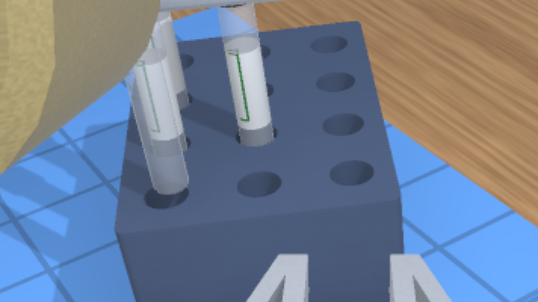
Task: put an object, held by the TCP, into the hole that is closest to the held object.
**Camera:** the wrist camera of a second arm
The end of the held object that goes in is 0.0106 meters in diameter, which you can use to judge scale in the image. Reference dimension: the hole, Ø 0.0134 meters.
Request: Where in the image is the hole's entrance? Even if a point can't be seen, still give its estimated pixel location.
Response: x=166, y=195

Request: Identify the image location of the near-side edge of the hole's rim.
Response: x=169, y=208

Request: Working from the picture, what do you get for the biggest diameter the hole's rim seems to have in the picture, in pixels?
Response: 46

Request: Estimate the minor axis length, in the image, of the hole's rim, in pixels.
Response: 25

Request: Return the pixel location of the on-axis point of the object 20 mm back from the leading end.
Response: x=157, y=126

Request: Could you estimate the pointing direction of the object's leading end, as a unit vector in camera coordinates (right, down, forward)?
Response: [0.09, 0.77, 0.63]

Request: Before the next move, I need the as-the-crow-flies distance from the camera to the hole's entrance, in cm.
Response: 30.3 cm

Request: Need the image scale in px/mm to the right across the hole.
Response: 3.4

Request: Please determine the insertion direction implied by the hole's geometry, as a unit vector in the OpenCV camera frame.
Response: [0.08, 0.75, 0.66]

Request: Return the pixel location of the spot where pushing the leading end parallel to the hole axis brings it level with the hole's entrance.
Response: x=173, y=194
